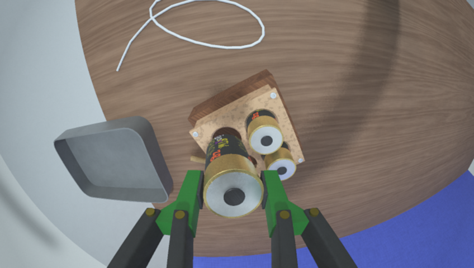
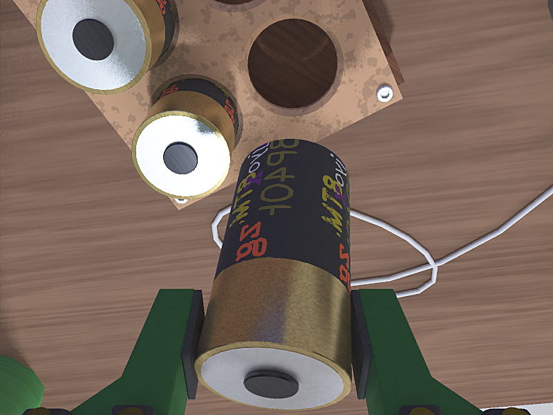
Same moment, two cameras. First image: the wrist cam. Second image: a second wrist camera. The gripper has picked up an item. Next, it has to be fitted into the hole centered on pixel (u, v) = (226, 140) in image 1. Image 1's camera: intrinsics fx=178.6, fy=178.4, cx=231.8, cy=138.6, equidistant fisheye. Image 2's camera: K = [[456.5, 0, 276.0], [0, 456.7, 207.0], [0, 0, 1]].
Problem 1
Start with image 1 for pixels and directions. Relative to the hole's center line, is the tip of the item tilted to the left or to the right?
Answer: Left
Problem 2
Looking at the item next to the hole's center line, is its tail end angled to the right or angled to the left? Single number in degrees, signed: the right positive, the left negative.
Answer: +5
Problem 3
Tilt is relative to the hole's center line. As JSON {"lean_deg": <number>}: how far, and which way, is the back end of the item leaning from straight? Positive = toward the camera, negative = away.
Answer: {"lean_deg": 14}
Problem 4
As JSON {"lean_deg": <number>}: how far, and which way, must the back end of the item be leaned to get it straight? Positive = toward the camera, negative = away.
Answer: {"lean_deg": -14}
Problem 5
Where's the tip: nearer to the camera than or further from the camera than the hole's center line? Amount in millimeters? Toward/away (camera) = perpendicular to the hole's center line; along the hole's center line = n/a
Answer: 20.2 mm nearer
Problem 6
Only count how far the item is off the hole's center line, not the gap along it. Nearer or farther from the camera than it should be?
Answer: nearer
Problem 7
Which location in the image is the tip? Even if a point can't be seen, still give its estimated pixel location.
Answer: (226, 153)
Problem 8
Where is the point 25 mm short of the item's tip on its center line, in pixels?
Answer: (228, 166)
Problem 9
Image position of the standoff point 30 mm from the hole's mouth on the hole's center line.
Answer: (226, 157)
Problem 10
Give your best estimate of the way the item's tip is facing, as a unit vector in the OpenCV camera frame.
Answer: [-0.10, -0.31, 0.95]
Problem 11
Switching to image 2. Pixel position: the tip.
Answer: (293, 182)
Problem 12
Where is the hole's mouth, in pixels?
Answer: (292, 68)
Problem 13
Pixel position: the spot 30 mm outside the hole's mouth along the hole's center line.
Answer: (295, 94)
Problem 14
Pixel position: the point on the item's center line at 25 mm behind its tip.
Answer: (286, 246)
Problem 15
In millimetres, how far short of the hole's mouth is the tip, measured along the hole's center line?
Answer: 50.2 mm
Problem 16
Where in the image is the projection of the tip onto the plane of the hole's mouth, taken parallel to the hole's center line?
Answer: (289, 120)
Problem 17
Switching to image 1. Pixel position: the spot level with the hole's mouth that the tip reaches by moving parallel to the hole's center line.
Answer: (227, 125)
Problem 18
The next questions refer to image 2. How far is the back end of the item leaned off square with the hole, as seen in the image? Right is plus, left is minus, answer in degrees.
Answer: -7°
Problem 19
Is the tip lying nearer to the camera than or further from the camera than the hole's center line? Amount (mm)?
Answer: 20.0 mm further
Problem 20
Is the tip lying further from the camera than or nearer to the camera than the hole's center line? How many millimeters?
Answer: 20.0 mm further
